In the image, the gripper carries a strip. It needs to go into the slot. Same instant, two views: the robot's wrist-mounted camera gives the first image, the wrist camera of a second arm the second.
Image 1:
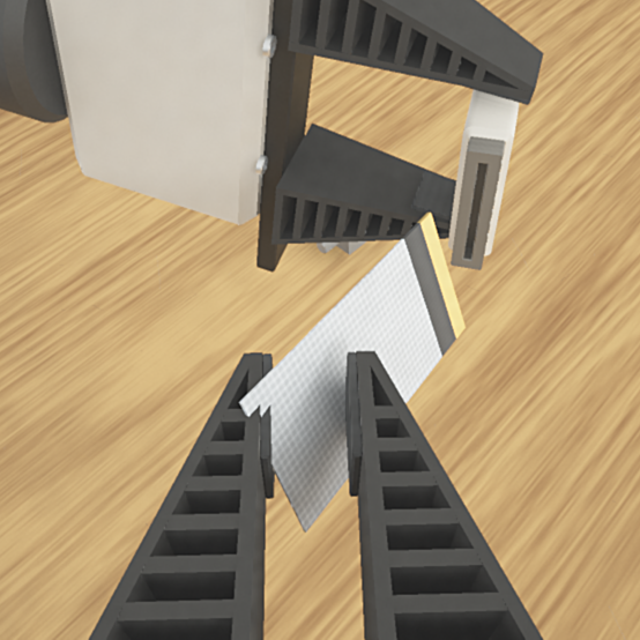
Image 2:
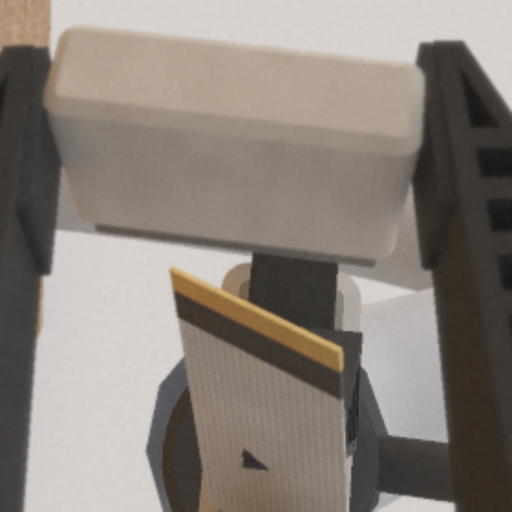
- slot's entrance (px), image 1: (474, 215)
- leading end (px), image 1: (447, 272)
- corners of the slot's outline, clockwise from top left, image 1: (478, 163), (487, 164), (471, 260), (463, 259)
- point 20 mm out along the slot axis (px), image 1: (461, 281)
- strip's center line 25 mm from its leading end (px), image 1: (382, 347)
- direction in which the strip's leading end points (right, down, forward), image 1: [0.56, -0.55, 0.62]
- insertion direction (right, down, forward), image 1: [0.26, -0.73, 0.64]
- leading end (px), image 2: (252, 307)
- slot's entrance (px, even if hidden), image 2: (238, 221)
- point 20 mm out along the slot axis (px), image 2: (239, 282)
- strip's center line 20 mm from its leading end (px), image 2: (262, 400)
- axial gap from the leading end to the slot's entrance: 20.3 mm
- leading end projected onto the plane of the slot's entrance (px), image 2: (252, 247)
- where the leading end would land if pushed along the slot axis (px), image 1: (461, 205)
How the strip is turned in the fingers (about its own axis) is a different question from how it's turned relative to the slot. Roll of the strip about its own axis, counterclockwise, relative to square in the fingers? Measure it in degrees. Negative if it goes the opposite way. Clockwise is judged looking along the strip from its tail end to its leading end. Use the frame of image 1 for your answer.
24
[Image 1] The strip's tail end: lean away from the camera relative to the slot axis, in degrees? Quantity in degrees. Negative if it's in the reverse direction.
-6
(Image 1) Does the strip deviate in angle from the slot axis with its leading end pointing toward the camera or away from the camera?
away
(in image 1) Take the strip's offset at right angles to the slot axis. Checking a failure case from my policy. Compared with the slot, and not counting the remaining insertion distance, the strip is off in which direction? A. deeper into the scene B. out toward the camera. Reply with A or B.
B
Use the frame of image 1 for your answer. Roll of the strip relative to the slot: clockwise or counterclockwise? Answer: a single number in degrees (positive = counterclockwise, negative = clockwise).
25
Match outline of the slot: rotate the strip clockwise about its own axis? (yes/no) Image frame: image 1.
yes
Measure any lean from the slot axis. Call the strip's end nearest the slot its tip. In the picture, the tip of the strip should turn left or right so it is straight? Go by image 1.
left
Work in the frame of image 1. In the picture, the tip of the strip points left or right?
right
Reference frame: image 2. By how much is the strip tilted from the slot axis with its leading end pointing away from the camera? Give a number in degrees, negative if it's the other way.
20
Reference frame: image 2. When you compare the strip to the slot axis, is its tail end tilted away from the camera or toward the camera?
toward
